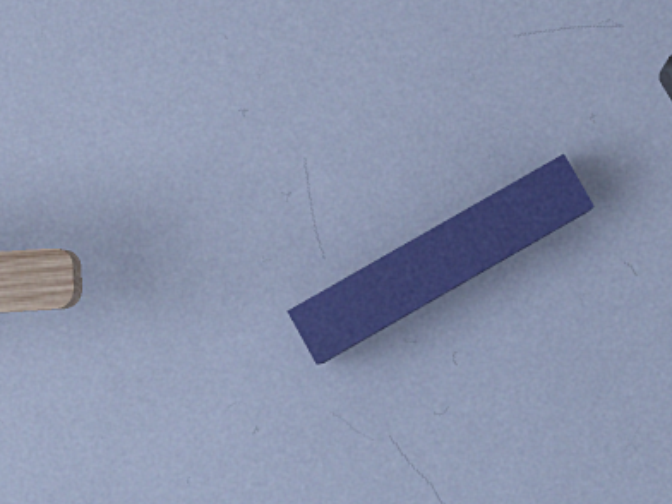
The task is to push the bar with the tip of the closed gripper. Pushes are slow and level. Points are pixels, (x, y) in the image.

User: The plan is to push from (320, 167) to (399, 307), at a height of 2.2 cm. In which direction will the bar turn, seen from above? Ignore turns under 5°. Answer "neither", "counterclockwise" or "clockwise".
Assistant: counterclockwise
